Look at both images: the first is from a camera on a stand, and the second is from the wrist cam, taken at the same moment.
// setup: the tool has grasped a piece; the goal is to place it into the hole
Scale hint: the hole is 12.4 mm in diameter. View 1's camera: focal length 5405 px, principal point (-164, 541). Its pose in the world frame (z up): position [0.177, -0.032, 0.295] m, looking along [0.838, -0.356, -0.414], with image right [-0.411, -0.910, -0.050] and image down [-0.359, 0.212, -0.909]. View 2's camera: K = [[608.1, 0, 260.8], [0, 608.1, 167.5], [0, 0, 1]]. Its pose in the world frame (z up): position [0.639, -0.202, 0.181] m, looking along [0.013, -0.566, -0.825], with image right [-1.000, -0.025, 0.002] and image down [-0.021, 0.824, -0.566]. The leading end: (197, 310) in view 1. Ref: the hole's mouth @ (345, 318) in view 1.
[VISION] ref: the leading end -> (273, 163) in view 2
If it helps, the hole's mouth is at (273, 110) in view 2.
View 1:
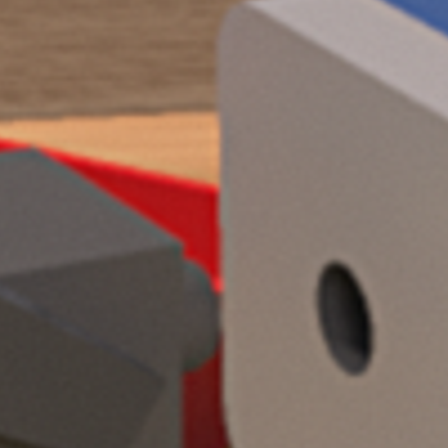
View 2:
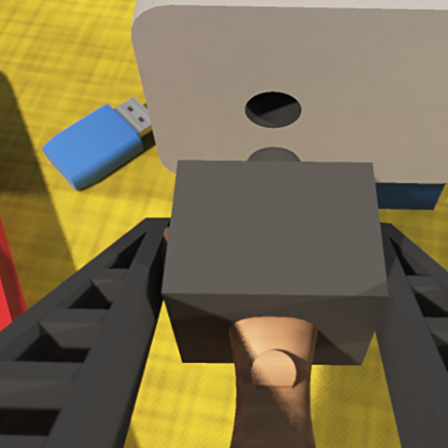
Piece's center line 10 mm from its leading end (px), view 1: (111, 326)
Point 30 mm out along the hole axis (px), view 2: (270, 231)
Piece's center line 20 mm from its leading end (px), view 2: (273, 253)
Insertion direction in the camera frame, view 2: [0.02, -0.82, 0.57]
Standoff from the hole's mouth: 17.4 mm
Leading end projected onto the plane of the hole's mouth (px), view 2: (274, 96)
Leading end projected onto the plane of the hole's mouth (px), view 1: (345, 277)
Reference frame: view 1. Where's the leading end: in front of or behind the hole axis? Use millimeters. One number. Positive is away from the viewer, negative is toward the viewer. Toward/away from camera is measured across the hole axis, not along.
-2.2
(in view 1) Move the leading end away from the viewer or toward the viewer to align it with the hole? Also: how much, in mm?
2.2 mm away
